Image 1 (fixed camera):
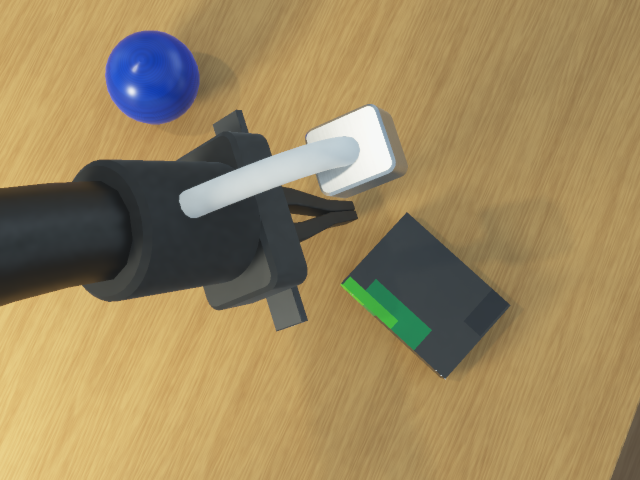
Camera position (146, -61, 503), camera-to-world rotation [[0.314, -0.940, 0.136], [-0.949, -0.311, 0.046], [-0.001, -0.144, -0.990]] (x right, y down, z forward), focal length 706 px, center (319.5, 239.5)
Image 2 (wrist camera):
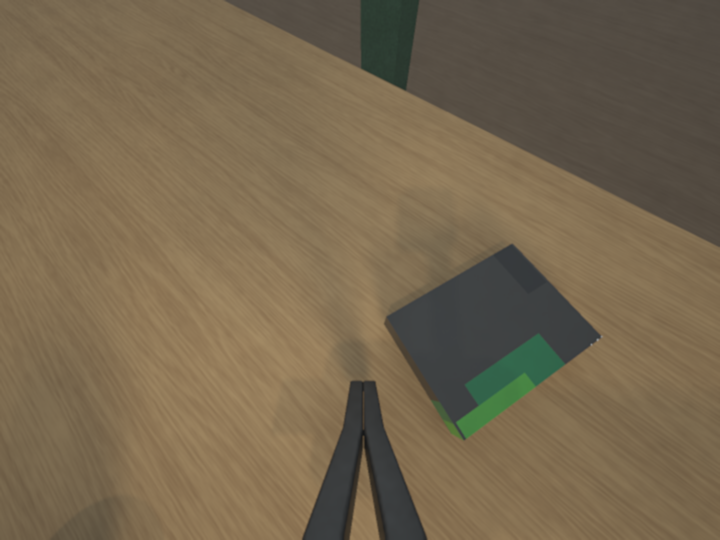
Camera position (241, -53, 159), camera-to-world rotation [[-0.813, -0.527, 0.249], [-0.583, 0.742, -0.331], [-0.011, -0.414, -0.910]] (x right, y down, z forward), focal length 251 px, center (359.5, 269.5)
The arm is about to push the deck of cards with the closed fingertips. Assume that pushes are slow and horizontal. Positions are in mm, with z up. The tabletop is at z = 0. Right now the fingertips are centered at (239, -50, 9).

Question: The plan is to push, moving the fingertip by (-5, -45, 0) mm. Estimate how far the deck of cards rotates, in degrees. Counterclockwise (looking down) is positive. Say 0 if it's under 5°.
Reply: -13

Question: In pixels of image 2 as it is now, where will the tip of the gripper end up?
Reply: (414, 328)

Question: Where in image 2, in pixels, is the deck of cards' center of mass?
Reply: (484, 329)
